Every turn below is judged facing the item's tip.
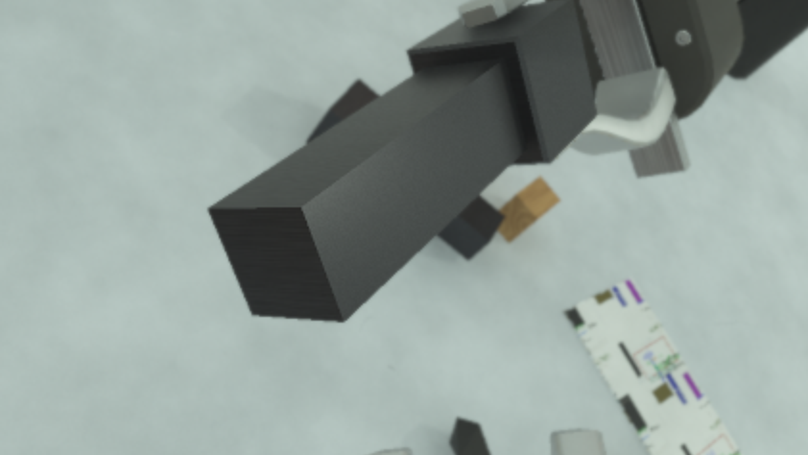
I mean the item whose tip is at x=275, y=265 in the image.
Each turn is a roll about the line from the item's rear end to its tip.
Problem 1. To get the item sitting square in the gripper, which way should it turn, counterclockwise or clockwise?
counterclockwise
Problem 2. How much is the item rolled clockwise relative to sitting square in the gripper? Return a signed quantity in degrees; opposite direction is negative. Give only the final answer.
7
